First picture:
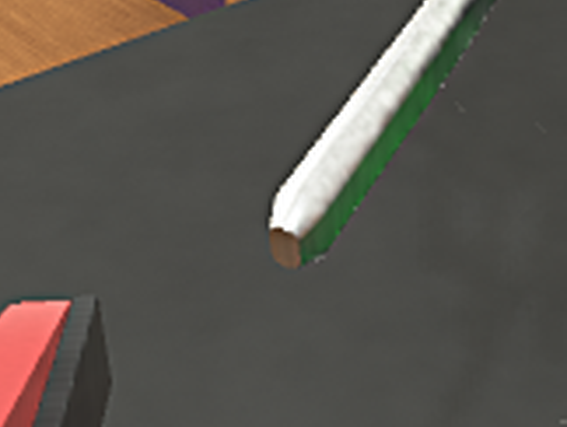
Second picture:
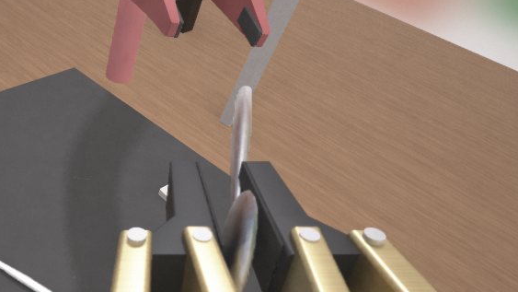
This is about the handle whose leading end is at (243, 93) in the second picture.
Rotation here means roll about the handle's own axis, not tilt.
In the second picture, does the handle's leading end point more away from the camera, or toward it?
away
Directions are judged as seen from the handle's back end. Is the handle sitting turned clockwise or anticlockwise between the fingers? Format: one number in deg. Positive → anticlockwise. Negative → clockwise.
-11
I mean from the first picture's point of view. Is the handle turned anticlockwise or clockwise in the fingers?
anticlockwise
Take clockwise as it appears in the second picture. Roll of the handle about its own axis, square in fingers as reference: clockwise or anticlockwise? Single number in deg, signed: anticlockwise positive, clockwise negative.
-11
